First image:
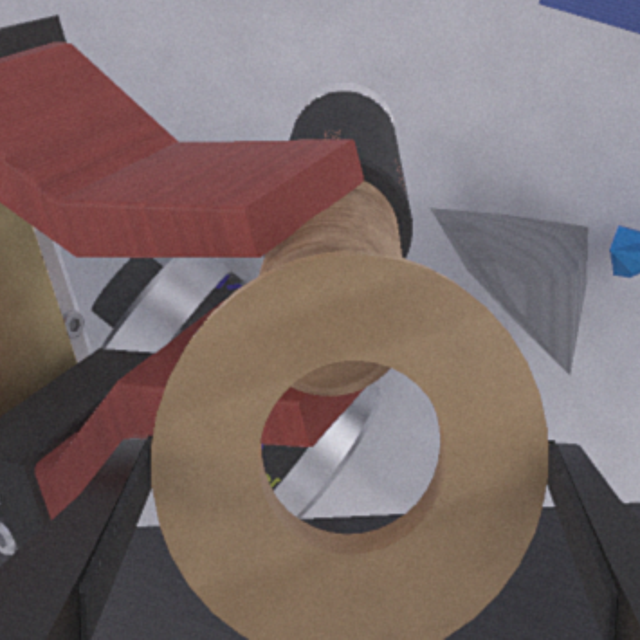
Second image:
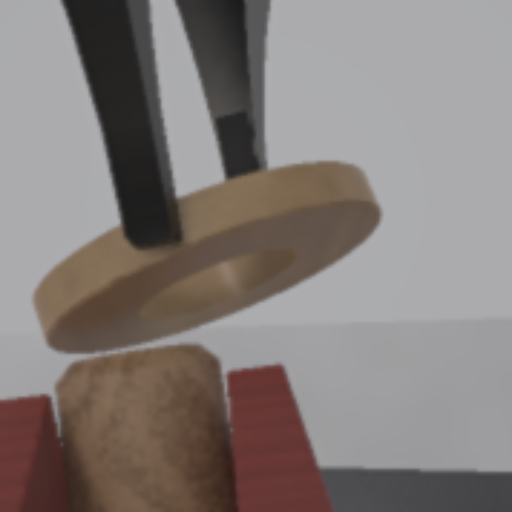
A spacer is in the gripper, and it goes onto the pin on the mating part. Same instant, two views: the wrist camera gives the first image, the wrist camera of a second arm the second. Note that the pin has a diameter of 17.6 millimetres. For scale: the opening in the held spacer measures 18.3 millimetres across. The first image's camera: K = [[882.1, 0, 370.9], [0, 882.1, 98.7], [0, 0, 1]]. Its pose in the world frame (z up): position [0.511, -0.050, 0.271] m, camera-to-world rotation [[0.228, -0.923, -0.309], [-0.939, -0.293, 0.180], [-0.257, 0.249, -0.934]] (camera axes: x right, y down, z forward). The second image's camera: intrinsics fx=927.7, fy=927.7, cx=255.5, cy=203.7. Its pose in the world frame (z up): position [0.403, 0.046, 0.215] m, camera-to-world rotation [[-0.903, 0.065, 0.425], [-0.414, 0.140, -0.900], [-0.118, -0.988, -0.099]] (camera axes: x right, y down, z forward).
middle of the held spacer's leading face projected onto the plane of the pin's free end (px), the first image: (351, 412)
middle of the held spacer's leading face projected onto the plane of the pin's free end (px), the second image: (227, 338)
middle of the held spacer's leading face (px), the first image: (350, 441)
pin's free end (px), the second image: (135, 353)

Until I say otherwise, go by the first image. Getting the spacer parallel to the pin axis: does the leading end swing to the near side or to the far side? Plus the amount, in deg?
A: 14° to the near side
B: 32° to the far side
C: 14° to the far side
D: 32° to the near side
A

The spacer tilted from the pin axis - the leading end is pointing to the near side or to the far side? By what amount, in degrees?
far side, 14°
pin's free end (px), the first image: (328, 328)
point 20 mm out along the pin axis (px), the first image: (319, 428)

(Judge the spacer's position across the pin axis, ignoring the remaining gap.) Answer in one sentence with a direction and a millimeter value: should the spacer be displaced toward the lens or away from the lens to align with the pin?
It should be displaced 9.5 mm toward the lens.

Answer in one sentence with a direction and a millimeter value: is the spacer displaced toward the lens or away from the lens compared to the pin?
It is displaced 9.5 mm away from the lens.
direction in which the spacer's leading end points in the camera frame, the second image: [0.37, 0.89, -0.28]
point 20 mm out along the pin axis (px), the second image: (112, 172)

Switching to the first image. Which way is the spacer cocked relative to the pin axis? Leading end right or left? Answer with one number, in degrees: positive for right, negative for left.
-3

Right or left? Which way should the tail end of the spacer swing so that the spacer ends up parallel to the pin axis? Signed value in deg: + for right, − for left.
-3
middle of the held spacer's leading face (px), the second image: (219, 284)

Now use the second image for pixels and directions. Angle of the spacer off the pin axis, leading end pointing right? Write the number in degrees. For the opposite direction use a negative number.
12
